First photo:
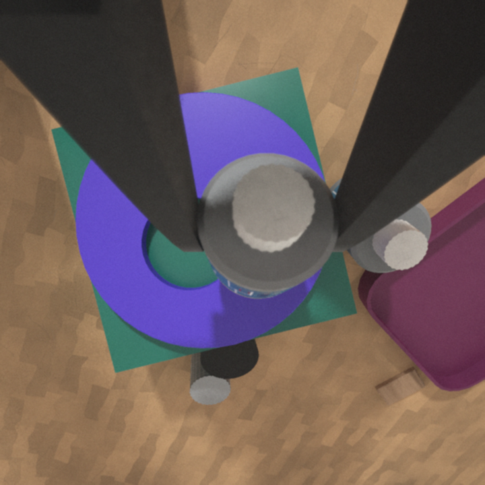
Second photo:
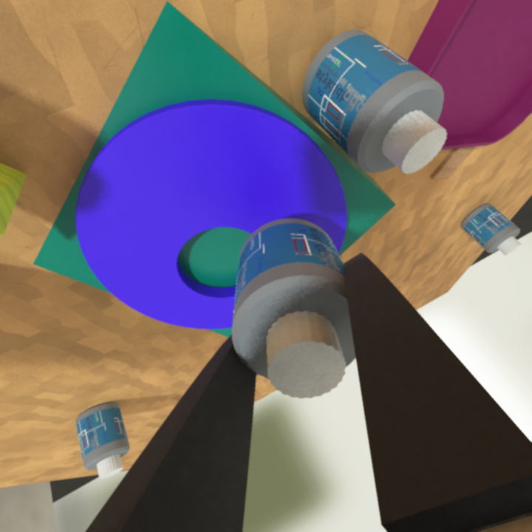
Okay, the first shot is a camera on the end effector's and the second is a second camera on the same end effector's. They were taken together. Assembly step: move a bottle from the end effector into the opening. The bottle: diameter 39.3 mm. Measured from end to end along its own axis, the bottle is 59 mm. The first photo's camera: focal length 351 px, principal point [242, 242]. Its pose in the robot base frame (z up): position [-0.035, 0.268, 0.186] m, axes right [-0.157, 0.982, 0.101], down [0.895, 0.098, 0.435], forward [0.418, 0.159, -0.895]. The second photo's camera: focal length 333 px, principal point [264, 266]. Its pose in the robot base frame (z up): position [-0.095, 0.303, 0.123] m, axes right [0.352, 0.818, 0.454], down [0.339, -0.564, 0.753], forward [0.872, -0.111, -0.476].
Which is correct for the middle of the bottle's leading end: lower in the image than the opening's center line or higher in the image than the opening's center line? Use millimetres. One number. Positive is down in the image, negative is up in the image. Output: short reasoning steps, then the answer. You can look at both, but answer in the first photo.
Leading end at [257, 249], opening at [188, 243]
Gap along the axis ≈ 22.7 mm
Pushed straight in, it lands at [255, 246]
Its miss has a component of 3.4 px down in the image
Scale that way ≈ 2.15 px/mm
Offset = 3.4 / 2.15 = 1.6 mm
Answer: +1.6
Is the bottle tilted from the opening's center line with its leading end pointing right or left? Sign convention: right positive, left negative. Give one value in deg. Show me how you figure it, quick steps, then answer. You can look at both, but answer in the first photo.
Leading end at [257, 249]
50 mm back along its center line: [270, 213]
If it were straight, that would be at [265, 259]
The difference has a component of 4.8 px right
At about 3.84 px/mm, that's 4.8 / 3.84 = 1.2 mm
Its tail end leans asin(1.2 / 50) = 1° that way, so its leading end points left
Answer: -1
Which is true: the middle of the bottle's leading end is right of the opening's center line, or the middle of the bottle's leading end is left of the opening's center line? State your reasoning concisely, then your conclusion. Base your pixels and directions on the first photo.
Leading end at [257, 249], opening at [188, 243]
Gap along the axis ≈ 22.7 mm
Pushed straight in, it lands at [255, 246]
Its miss has a component of 67.0 px right
Scale that way ≈ 2.15 px/mm
Offset = 67.0 / 2.15 = 31.2 mm
Answer: right
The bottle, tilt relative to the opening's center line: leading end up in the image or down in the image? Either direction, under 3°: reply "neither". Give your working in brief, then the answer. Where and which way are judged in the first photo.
Leading end at [257, 249]
50 mm back along its center line: [270, 213]
If it were straight, that would be at [265, 259]
The difference has a component of 46.4 px up in the image
At about 3.84 px/mm, that's 46.4 / 3.84 = 12.1 mm
Its tail end leans asin(12.1 / 50) = 14° that way, so its leading end points down in the image
Answer: down
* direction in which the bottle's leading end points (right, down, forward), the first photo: [-0.02, 0.21, 0.98]
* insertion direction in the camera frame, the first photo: [0.00, -0.03, 1.00]
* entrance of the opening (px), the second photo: [223, 265]
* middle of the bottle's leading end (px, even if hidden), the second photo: [287, 262]
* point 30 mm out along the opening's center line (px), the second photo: [227, 311]
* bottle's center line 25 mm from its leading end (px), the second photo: [293, 296]
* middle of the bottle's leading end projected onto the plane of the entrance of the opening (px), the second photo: [277, 231]
